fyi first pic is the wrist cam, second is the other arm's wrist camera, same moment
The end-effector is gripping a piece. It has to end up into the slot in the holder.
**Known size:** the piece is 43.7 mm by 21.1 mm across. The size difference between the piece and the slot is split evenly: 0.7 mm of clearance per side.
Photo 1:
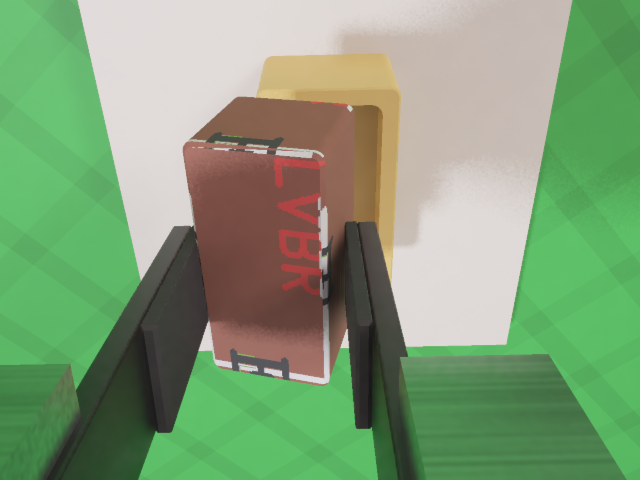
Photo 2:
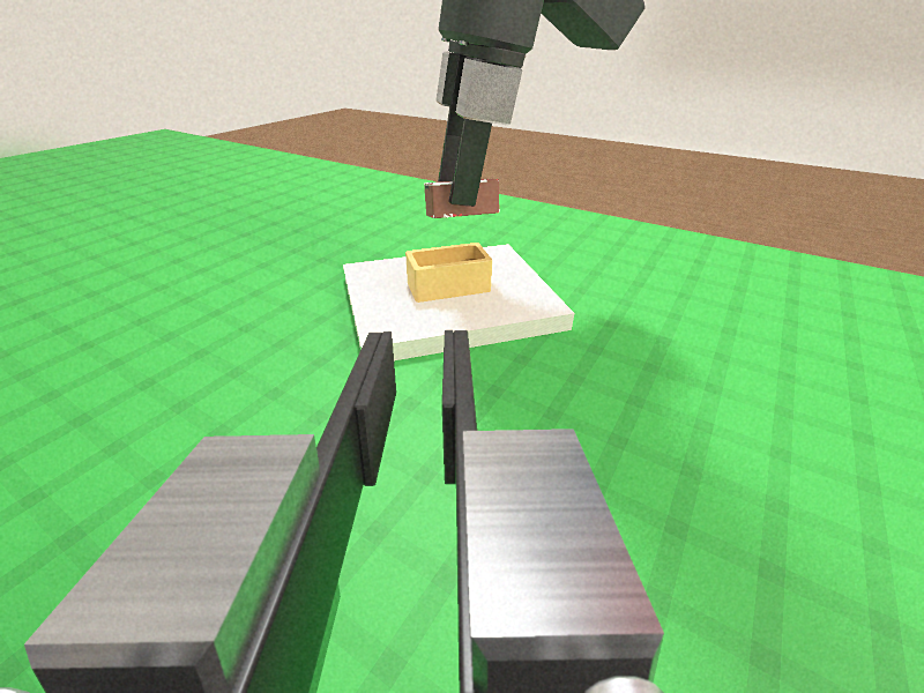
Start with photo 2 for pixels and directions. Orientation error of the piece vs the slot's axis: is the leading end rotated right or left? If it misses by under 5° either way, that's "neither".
neither
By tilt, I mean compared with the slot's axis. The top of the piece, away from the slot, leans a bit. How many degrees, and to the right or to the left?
3° to the left
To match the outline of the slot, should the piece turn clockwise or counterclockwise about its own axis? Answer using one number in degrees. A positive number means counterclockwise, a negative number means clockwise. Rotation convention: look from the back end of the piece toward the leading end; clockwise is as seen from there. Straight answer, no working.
0
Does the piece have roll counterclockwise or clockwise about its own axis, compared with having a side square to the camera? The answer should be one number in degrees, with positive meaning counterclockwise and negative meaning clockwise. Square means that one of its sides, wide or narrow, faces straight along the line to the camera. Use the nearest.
17
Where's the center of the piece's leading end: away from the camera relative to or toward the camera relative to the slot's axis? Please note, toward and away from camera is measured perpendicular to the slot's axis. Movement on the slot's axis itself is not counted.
away
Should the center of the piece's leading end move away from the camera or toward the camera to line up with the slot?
toward
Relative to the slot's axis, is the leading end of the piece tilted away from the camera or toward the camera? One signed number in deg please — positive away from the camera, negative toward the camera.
-15
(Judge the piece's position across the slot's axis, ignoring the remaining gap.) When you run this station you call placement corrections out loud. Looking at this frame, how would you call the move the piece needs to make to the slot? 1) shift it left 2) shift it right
1
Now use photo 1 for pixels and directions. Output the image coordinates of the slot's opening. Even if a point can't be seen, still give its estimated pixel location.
(329, 201)
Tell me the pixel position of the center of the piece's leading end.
(297, 214)
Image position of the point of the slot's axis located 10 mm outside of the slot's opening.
(330, 224)
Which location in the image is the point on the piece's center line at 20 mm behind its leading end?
(261, 276)
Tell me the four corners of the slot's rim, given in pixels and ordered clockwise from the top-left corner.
(273, 107), (383, 104), (376, 280), (285, 282)
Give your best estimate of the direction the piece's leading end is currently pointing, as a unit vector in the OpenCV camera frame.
[0.25, -0.52, 0.82]
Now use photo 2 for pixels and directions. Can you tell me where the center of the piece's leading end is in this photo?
(462, 214)
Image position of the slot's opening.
(448, 255)
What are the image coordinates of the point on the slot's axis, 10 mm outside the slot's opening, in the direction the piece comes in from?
(448, 241)
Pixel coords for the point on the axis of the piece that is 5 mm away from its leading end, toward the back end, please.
(462, 206)
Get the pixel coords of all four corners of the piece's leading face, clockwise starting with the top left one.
(427, 216), (488, 210), (498, 213), (434, 218)
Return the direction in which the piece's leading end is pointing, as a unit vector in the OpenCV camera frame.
[0.06, 0.93, 0.36]
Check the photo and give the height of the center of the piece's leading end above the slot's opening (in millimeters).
24.3 mm
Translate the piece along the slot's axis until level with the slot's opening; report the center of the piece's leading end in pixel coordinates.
(461, 249)
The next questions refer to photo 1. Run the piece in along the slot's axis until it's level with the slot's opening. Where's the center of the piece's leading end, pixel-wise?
(300, 156)
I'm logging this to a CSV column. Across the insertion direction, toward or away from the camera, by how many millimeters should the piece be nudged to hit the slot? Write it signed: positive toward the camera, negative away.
-11.1
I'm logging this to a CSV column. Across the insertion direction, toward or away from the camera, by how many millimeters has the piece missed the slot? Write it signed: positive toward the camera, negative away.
11.1
